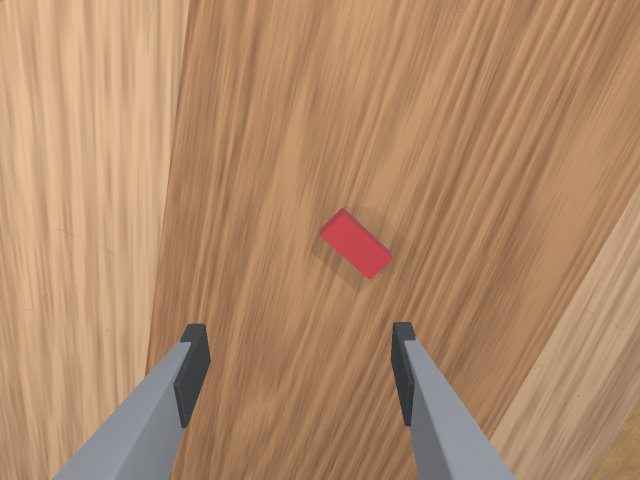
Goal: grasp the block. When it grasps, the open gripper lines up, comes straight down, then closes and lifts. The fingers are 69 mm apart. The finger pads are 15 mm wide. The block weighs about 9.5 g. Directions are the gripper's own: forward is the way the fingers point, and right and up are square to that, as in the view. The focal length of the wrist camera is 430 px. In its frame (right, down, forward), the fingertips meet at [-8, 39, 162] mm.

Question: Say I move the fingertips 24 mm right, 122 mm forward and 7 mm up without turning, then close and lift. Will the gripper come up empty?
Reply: Yes.

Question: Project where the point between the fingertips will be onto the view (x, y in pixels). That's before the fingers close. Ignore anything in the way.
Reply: [347, 211]

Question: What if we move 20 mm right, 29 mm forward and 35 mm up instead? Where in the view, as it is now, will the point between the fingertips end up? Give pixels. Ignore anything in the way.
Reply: [349, 228]

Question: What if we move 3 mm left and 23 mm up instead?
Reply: [289, 289]
